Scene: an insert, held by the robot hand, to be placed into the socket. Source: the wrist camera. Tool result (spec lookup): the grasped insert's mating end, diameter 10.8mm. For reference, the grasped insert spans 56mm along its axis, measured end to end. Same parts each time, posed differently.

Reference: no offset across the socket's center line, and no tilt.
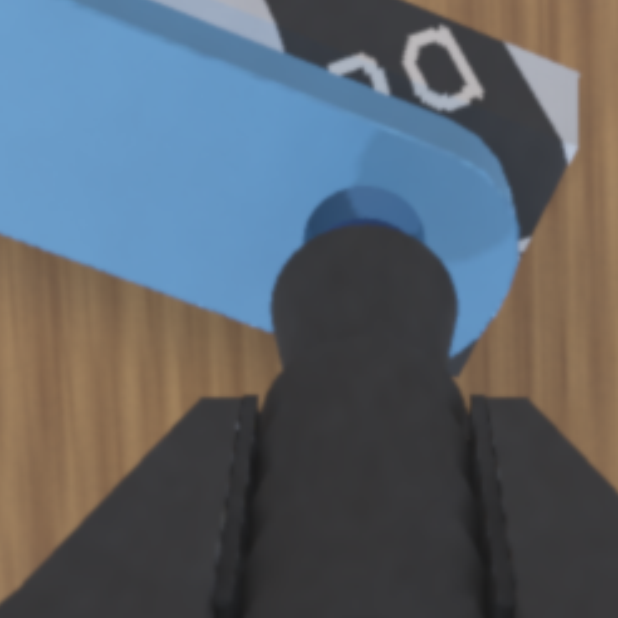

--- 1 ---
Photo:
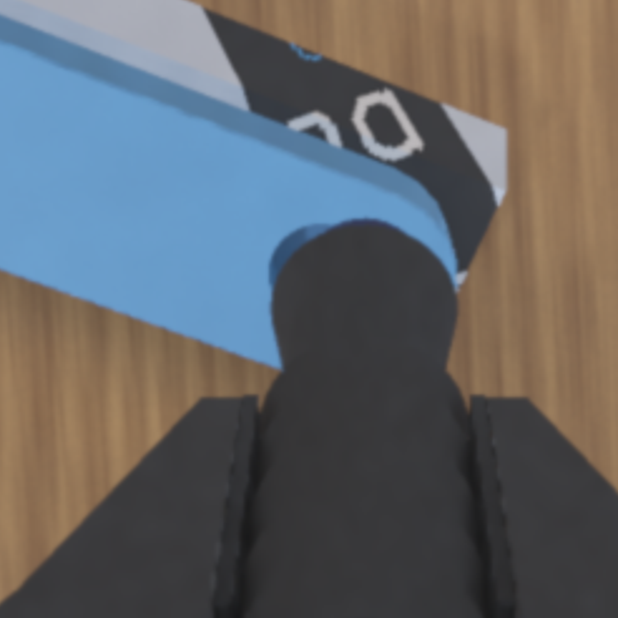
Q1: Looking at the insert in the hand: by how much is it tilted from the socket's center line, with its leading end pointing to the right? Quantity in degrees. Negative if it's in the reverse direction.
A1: 2
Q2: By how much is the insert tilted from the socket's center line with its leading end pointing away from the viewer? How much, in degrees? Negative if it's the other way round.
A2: -4
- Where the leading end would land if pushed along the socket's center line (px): [356, 188]

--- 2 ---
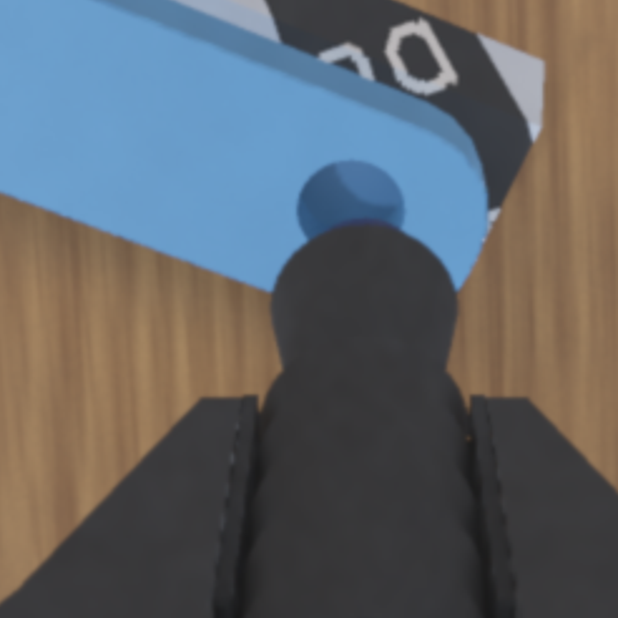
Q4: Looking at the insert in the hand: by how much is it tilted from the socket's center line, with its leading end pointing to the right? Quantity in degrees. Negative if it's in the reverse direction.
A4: 0
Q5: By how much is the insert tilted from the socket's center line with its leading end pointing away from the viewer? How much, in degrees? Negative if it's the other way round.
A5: 0
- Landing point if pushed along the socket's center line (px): [364, 174]

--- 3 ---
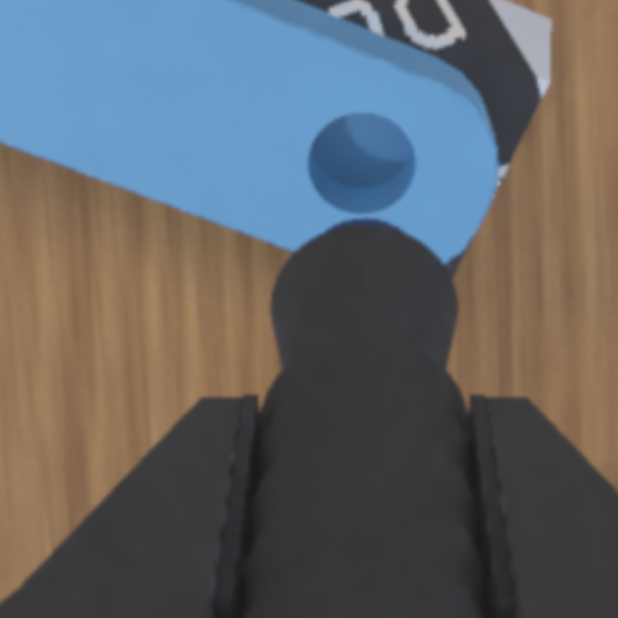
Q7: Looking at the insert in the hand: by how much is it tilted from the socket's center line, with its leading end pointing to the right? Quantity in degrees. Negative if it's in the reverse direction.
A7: 1
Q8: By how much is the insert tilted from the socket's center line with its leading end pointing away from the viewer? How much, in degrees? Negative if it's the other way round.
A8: 0
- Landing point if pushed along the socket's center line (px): [361, 165]

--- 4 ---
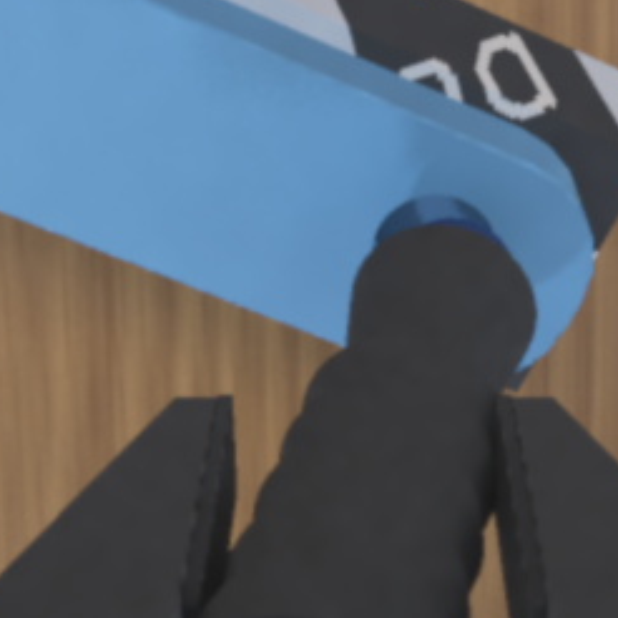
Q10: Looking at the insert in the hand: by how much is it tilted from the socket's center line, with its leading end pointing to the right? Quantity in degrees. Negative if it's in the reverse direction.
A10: 11
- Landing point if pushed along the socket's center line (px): [453, 256]

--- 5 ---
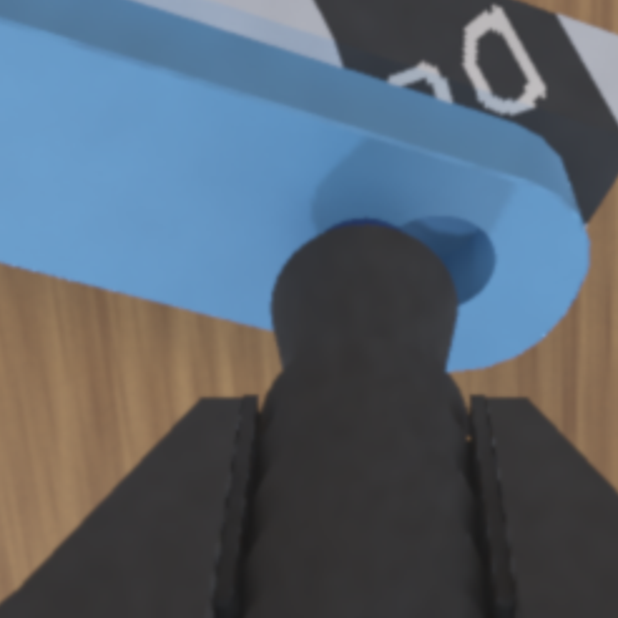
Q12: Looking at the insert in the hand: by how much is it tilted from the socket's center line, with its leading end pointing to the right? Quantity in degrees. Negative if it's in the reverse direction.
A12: 3
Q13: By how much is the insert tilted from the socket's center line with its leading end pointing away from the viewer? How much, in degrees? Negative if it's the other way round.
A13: 15
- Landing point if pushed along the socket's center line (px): [362, 261]
